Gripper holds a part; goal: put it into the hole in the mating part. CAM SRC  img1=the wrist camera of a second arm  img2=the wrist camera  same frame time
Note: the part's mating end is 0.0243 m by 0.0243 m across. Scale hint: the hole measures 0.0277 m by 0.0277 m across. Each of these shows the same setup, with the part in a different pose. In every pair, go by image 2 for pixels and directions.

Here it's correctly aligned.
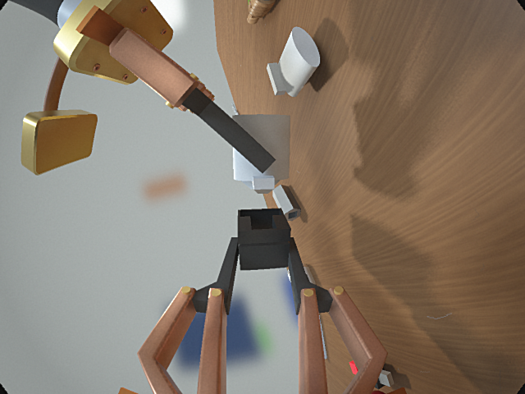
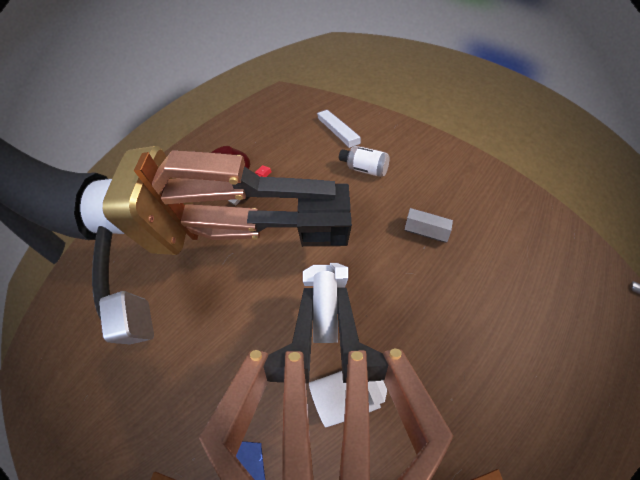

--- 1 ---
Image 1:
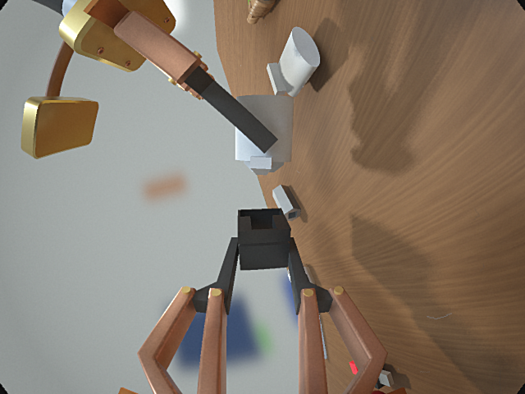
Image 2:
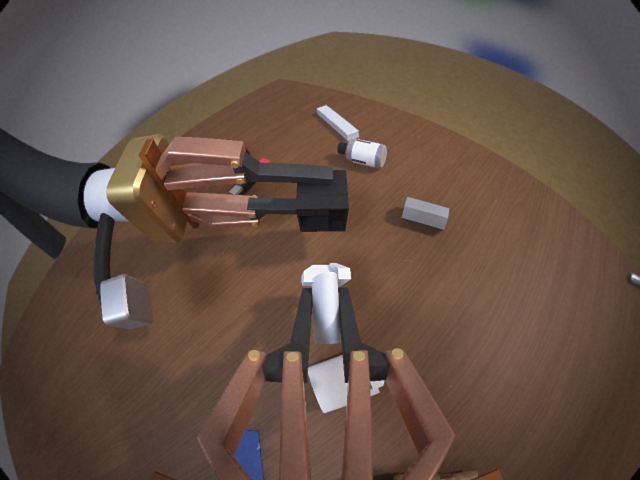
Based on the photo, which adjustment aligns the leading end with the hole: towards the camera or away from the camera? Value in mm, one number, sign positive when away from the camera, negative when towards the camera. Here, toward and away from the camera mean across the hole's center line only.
-0.5
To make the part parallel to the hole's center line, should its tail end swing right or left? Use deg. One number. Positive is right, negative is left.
-2
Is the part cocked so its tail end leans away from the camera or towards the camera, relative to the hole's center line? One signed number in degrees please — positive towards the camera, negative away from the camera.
-2
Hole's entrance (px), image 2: (322, 221)

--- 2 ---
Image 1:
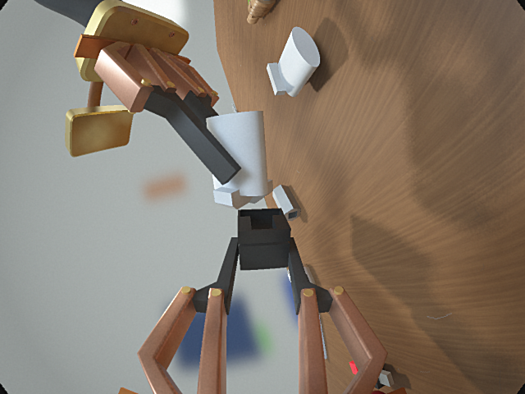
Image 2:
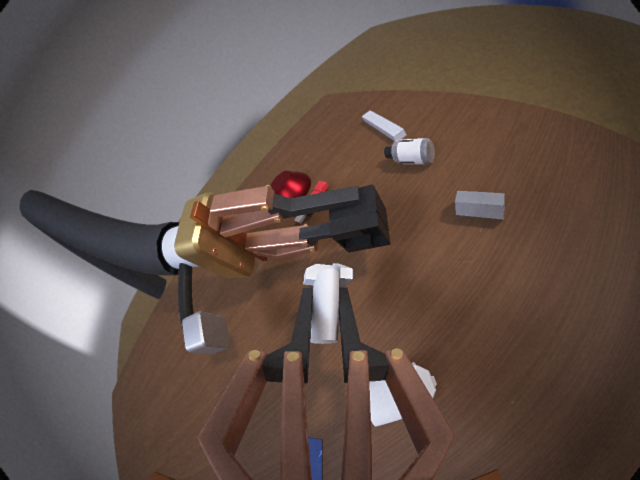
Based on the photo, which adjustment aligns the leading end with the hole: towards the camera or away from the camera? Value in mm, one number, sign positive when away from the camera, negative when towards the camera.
4.5
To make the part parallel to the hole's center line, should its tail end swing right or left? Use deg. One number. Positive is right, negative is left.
1
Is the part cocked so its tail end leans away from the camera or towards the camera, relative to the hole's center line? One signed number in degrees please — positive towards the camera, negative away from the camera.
3
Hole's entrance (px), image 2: (361, 240)
